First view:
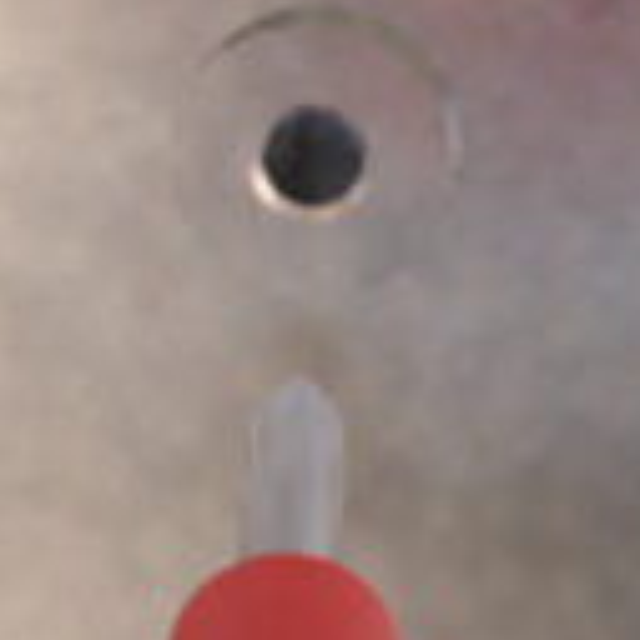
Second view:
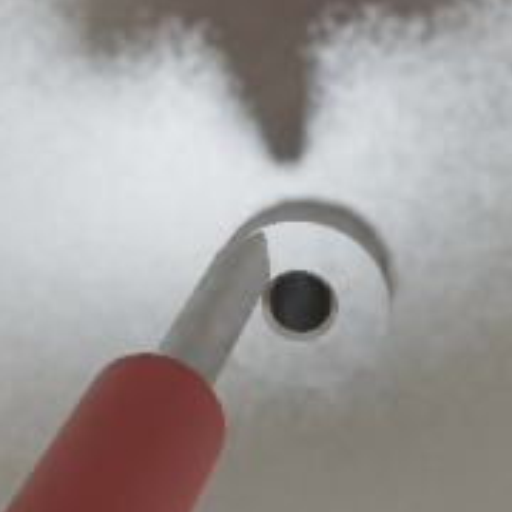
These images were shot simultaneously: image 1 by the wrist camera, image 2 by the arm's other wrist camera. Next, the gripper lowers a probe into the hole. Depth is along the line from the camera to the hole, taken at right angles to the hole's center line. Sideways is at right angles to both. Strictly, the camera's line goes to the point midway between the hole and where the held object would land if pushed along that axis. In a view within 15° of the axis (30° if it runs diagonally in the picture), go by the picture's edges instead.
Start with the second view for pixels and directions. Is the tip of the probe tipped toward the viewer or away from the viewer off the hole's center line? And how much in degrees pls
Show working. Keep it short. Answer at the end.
Tip at (261, 234)
30 mm back along its center line: (157, 415)
If it were straight, that would be at (219, 411)
The difference has a component of 19.9 px away from the viewer
At about 14.28 px/mm, that's 19.9 / 14.28 = 1.4 mm
Its back end leans asin(1.4 / 30) = 3° that way, so its tip points toward the viewer
Final answer: 3 deg toward
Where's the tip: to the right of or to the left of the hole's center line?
left
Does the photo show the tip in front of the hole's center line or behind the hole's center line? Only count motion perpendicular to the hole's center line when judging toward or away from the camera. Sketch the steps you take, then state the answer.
The second view: tip at (261, 234), hole at (299, 306)
The first view: tip at (299, 380), hole at (310, 163)
Let g be the gap along the axis, d the offset away from the second view's camera, and s the offset to the right in the second view
s ≈ -4.2 mm
In the second view it looks -5.0 mm out along the axis: 0.41 g + 0.91 d + 0.03 s = -5.0
In the first view it looks 10.1 mm out along the axis: 0.33 g - 0.94 d + 0.07 s = 10.1
Solving: g = 7.1 mm, d = -8.6 mm
Final answer: in front
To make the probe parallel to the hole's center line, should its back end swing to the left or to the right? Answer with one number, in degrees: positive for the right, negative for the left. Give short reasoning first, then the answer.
Tip at (261, 234)
30 mm back along its center line: (157, 415)
If it were straight, that would be at (219, 411)
The difference has a component of 60.2 px to the left
At about 15.71 px/mm, that's 60.2 / 15.71 = 3.8 mm
Its back end leans asin(3.8 / 30) = 7° that way, so its tip points to the right
Final answer: +7
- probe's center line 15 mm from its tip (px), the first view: (292, 500)
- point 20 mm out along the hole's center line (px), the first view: (242, 288)
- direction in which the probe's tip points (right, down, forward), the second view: [0.25, -0.24, 0.94]
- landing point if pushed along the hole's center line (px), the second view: (269, 202)
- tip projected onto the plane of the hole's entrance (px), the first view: (321, 331)
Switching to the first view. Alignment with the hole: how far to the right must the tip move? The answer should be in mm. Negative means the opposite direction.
-4.4
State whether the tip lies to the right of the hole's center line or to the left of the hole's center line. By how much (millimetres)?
4.4 mm right
